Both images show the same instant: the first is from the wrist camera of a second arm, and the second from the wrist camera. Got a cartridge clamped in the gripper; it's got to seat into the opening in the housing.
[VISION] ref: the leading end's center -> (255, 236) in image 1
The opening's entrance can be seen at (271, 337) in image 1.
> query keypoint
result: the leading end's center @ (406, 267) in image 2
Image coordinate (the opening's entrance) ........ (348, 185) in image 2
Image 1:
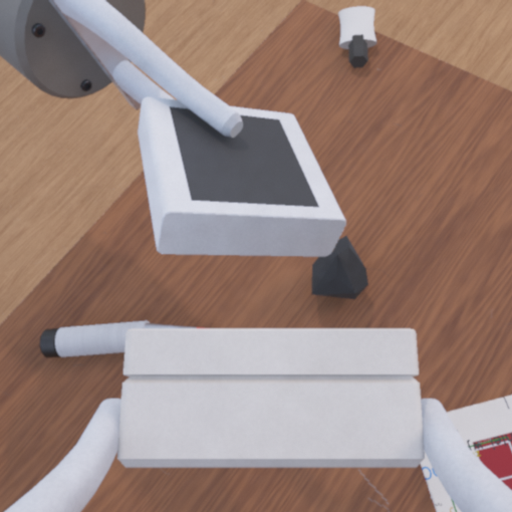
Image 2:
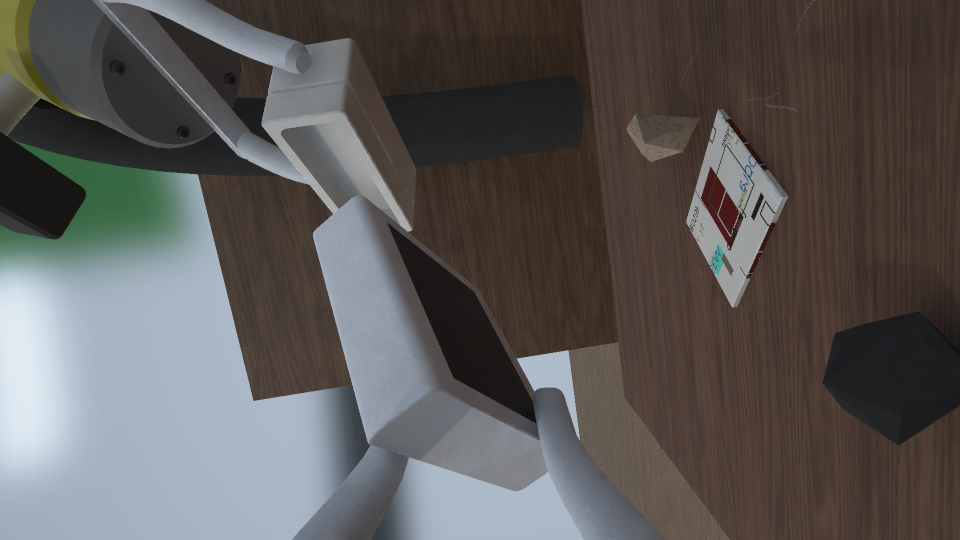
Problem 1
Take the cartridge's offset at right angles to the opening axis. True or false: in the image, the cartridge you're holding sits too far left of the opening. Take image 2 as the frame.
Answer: False
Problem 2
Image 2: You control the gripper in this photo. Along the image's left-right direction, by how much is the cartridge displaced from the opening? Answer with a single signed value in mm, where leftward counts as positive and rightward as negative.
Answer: -18.3 mm
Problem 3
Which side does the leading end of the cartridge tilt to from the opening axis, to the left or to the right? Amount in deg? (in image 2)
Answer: 16 degrees left
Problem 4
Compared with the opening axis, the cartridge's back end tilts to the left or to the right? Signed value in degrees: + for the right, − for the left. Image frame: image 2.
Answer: 16
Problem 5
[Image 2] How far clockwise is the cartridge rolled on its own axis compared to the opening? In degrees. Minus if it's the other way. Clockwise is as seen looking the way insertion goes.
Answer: -20
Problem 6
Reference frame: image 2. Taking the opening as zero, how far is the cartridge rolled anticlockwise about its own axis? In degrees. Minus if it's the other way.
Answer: 20
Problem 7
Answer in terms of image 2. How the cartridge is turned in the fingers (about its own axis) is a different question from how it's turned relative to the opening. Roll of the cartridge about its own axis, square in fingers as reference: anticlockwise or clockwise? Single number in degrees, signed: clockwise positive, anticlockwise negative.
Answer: -34
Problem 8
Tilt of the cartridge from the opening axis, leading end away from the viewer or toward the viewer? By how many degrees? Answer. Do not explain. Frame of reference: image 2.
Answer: 24 degrees away
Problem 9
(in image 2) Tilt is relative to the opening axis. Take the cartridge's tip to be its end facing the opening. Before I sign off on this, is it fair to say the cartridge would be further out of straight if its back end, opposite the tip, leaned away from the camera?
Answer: No
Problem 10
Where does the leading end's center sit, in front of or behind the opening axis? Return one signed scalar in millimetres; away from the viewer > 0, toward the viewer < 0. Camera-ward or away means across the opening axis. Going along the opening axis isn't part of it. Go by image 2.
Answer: -12.6
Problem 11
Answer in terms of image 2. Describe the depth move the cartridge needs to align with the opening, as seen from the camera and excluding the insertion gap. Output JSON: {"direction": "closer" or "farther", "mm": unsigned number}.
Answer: {"direction": "farther", "mm": 12.6}
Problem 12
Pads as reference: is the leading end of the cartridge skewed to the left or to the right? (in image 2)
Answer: left
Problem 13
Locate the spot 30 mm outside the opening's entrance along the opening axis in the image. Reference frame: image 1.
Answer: (271, 217)
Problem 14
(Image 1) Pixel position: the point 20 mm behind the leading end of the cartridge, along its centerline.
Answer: (240, 192)
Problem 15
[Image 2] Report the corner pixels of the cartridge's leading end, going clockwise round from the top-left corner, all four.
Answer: (308, 235), (358, 191), (482, 292), (442, 323)
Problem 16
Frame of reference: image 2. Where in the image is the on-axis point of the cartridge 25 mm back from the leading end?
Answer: (435, 334)
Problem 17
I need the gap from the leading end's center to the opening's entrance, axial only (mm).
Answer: 32.6
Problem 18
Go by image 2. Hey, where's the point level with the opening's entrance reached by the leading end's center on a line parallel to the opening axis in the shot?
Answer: (411, 168)
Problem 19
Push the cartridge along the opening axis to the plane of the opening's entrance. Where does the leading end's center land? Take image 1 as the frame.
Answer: (254, 348)
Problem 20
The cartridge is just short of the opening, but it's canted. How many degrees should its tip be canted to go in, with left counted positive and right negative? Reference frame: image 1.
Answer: +14°
